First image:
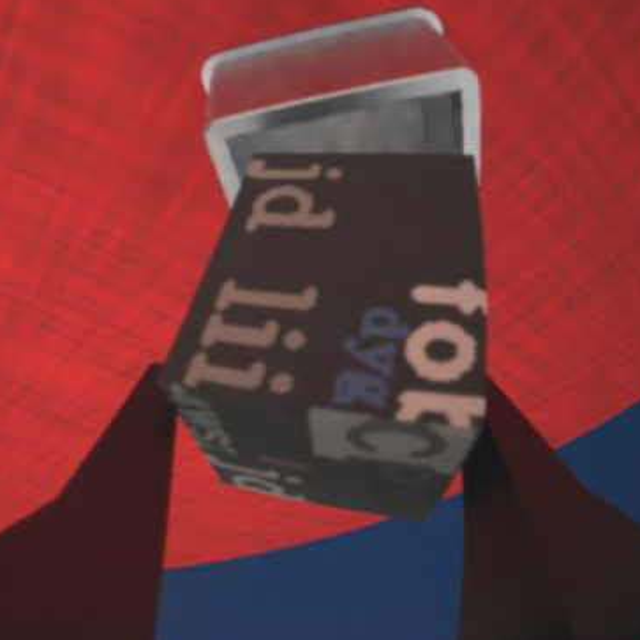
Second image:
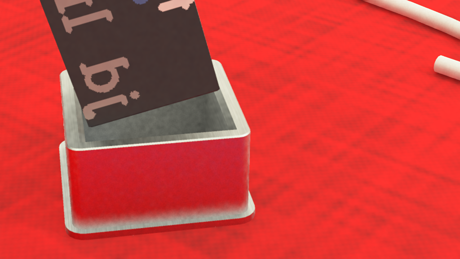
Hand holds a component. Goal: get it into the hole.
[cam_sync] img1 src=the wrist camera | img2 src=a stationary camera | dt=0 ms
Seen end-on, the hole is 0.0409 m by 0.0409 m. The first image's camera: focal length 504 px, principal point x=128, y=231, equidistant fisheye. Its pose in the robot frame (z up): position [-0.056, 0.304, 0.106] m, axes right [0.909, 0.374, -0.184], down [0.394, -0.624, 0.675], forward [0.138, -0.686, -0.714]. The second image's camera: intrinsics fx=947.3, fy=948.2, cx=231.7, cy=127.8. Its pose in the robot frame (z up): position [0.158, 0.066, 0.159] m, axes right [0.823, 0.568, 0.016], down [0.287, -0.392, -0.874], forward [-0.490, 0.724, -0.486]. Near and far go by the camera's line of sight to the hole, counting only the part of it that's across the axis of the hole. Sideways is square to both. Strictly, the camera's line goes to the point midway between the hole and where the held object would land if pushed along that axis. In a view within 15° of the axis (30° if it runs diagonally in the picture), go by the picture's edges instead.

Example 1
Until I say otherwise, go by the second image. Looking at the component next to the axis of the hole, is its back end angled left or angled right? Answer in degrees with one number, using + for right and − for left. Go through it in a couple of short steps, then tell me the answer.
Leading end at x=150, y=79
20 mm back along its center line: x=130, y=19
If it were straight, that would be at x=148, y=16
The difference has a component of 18.2 px left
At about 3.53 px/mm, that's 18.2 / 3.53 = 5.2 mm
Its back end leans asin(5.2 / 20) = 15° that way, so its leading end points right
So: -15
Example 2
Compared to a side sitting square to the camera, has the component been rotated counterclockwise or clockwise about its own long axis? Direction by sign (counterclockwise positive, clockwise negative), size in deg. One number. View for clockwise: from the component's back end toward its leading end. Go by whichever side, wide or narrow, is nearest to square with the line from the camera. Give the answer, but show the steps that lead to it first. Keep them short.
Across its leading end, its midline runs from x=91, y=96 to x=209, y=62
Square to the camera, that would run from x=91, y=98 to x=208, y=59
So it's rolled about 5° clockwise
So: -5
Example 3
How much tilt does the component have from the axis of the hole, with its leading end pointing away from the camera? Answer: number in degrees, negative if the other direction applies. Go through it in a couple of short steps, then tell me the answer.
If it were straight, the component would be seen about 64° from end-on
It's seen about 63° from end-on
Its back end leans 64 - 63 = 1° toward the camera, so its leading end points away from the camera
So: 1
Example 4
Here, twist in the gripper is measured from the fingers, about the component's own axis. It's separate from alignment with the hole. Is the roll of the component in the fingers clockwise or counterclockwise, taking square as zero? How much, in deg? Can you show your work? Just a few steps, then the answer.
Across its leading end, its midline runs from x=91, y=96 to x=209, y=62
Square in the fingers, that would run from x=94, y=85 to x=208, y=72
So it's rolled about 20° counterclockwise
So: Counterclockwise, 20 degrees
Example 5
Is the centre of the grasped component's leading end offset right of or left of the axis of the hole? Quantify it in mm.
Right, 0.3 mm
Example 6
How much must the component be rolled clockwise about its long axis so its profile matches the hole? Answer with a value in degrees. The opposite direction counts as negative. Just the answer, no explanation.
-3
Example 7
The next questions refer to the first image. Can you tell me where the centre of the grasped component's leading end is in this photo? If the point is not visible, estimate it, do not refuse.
x=367, y=231
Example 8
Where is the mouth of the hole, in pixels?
x=360, y=207
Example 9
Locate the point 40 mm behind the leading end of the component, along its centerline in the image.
x=328, y=429
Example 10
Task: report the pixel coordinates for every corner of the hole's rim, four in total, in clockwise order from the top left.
x=235, y=143, x=453, y=98, x=452, y=259, x=281, y=289
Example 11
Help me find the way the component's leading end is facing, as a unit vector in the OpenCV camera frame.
[0.41, -0.70, 0.58]
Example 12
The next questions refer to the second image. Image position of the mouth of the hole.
x=150, y=99
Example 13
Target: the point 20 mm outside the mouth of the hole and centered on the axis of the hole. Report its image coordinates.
x=148, y=38
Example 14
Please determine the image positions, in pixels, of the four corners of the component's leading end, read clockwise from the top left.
x=90, y=68, x=202, y=36, x=217, y=90, x=92, y=127
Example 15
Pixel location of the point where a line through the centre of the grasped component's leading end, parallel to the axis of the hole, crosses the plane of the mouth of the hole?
x=150, y=100
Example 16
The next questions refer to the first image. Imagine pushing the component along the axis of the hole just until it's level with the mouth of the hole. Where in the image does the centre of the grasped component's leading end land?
x=361, y=207
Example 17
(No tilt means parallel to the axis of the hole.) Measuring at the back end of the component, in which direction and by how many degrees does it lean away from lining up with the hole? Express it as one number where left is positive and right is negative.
+15°
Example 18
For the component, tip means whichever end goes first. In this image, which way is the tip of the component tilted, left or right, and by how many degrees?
Right, 15 degrees
